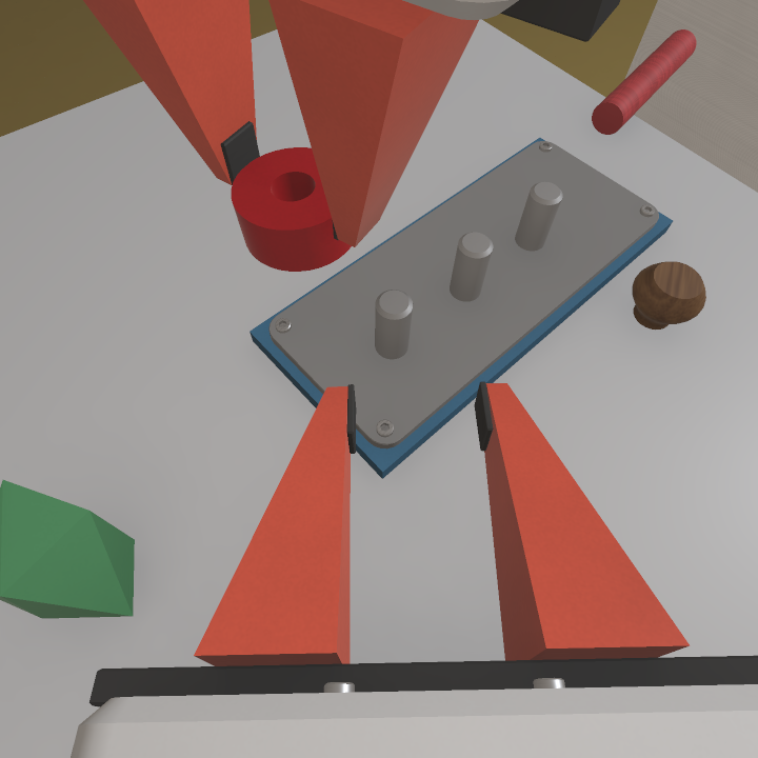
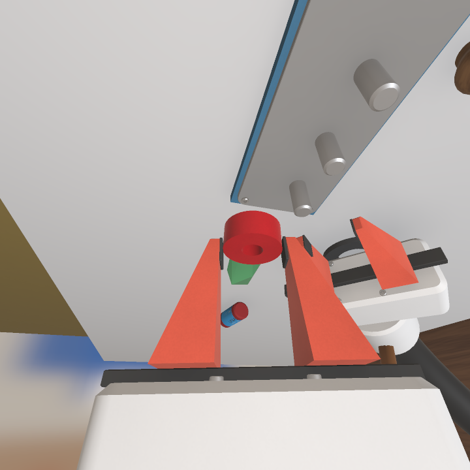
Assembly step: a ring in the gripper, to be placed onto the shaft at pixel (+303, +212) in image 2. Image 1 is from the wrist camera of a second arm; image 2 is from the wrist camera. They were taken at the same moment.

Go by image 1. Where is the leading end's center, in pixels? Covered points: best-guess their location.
[301, 229]
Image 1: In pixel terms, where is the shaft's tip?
[394, 301]
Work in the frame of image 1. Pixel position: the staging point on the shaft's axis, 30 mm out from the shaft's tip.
[398, 225]
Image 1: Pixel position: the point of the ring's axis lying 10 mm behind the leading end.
[296, 202]
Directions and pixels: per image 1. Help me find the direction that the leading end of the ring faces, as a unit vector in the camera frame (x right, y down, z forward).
[0.03, 0.52, 0.85]
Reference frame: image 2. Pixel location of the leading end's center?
[252, 228]
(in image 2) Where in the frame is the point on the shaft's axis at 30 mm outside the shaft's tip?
[312, 254]
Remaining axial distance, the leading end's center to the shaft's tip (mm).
11 mm
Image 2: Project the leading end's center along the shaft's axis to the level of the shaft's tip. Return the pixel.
[251, 214]
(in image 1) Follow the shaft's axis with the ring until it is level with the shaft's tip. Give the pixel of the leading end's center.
[305, 256]
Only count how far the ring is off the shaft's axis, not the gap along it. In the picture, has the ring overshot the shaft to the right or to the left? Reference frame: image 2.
It has overshot to the left.
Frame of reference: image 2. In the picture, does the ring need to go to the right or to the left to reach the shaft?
It needs to go to the right.
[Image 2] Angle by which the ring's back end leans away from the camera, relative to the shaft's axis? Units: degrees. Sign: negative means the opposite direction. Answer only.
-1
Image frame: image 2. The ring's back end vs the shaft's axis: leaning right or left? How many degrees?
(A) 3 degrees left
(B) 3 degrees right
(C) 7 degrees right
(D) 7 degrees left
A
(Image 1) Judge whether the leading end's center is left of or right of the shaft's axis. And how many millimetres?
26 mm left
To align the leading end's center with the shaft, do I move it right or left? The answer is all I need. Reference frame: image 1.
Right
